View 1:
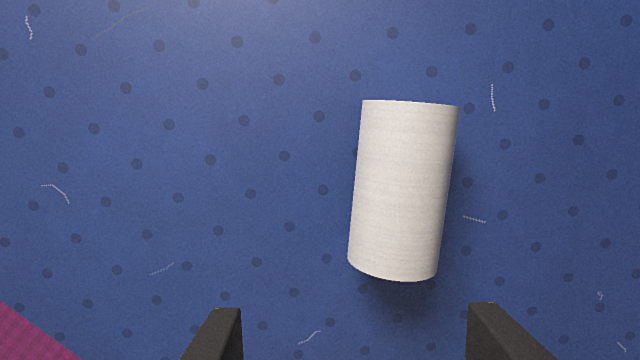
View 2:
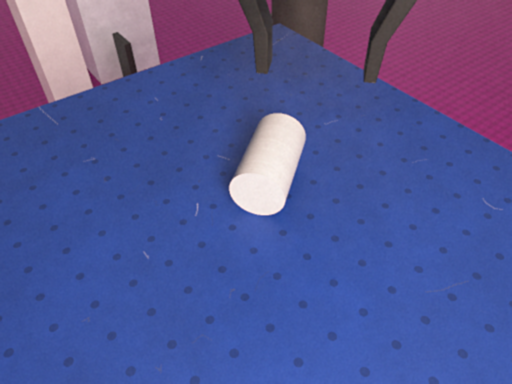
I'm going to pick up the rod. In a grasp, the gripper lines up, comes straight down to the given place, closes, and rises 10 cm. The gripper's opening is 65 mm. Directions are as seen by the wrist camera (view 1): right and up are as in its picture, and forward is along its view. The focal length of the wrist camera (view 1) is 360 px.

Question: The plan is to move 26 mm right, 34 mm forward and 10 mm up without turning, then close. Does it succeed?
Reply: No
